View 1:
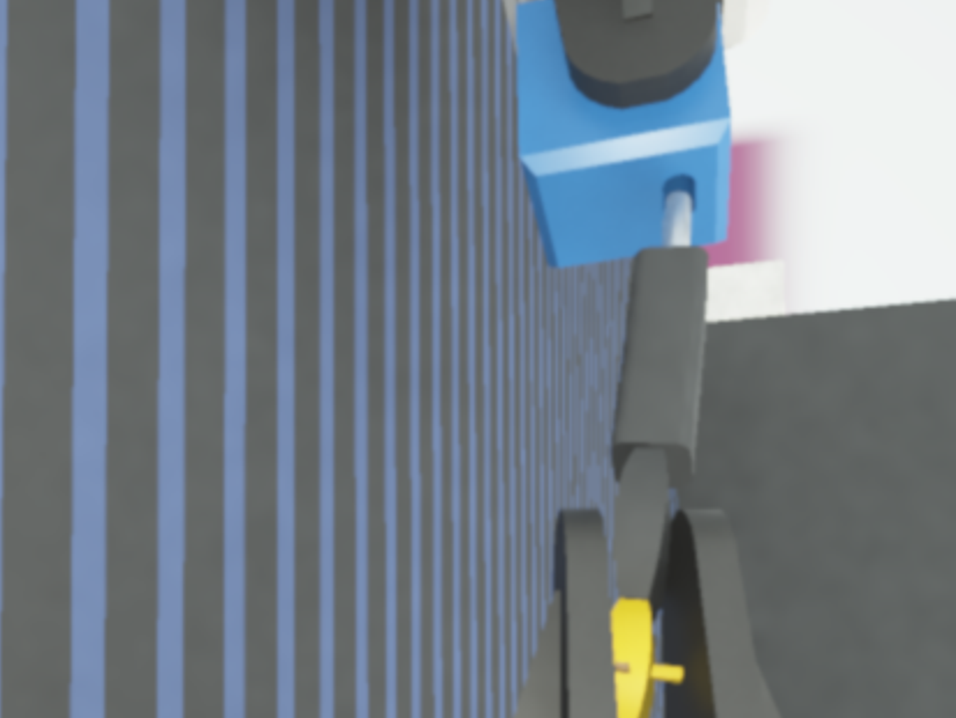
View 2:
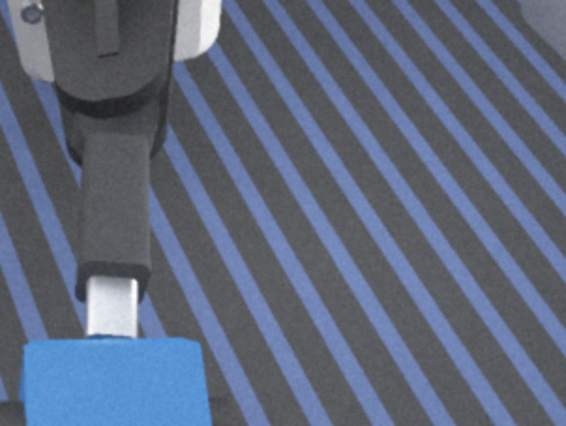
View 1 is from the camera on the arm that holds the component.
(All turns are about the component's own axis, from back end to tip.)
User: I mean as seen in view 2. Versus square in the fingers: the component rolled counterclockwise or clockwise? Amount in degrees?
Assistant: clockwise, 13 degrees
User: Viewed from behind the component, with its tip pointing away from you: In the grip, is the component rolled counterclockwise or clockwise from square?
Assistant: counterclockwise
